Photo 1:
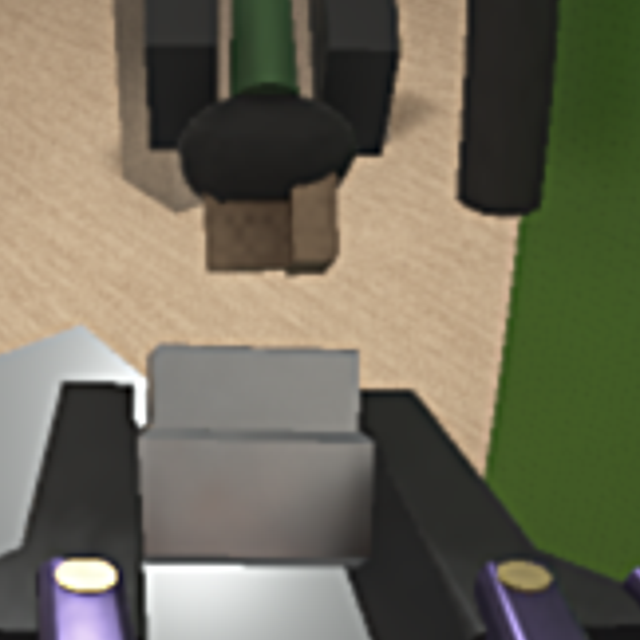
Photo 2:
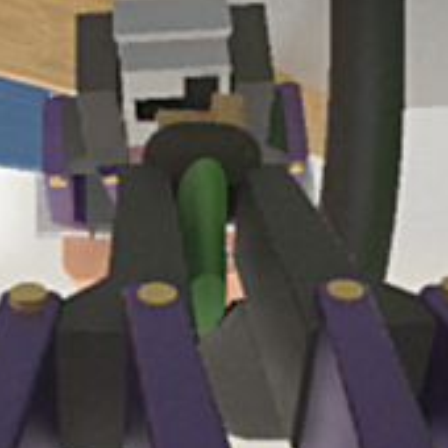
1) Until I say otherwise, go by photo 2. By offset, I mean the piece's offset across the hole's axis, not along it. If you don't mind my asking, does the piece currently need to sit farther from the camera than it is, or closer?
farther
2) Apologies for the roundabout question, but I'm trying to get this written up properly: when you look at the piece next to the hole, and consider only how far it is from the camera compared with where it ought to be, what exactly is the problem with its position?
It's too close to the camera
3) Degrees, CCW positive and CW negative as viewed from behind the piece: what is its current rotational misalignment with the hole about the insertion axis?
-5.5°
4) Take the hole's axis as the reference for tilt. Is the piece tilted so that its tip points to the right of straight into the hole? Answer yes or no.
yes
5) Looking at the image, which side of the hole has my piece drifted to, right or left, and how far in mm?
Right, 3.9 mm
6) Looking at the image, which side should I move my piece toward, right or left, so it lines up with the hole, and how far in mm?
Left, 3.9 mm
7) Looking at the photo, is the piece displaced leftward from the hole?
No
